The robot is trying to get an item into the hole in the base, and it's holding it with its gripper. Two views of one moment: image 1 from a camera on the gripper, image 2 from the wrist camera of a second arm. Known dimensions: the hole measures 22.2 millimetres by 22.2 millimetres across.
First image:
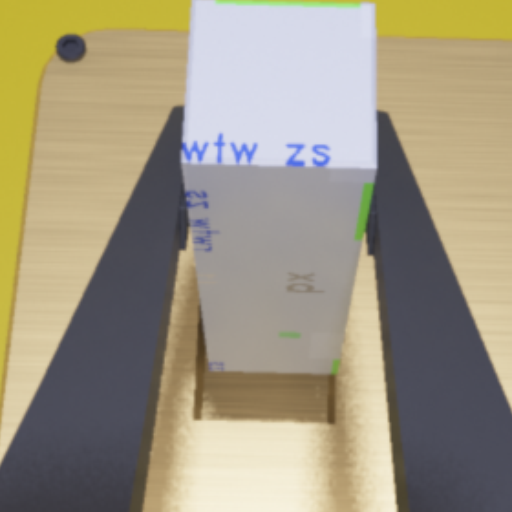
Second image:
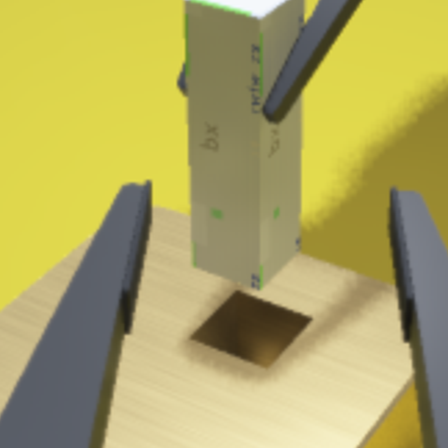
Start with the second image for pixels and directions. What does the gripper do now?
It's lined up and straight, so slide it straight in.

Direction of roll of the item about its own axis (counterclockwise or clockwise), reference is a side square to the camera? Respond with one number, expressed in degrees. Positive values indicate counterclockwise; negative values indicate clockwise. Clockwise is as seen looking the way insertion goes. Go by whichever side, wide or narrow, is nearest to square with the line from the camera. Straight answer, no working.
-32
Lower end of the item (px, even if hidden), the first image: (275, 312)
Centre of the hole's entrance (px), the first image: (266, 353)
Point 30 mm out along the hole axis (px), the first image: (266, 287)
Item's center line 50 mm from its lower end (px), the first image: (279, 161)
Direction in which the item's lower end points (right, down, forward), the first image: [-0.01, 0.42, 0.91]
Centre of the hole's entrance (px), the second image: (251, 328)
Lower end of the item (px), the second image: (246, 260)
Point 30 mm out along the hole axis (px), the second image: (250, 224)
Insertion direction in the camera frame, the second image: [0.00, 0.81, 0.59]
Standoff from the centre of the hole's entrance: 19.6 mm
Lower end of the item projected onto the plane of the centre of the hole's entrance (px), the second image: (247, 326)
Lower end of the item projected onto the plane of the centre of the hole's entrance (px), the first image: (273, 353)

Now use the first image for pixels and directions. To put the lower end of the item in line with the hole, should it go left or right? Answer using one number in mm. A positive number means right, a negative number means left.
-1.2

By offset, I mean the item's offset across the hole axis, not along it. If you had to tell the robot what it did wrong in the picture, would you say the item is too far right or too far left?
I'd say it's too far right.
